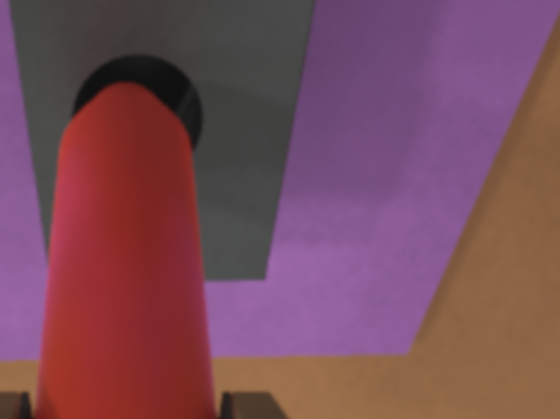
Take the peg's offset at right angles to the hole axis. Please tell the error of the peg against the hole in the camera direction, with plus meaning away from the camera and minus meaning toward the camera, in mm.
-0.8 mm
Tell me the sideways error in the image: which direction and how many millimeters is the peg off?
Left, 1.9 mm
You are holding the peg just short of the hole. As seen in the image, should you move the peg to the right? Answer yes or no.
Yes
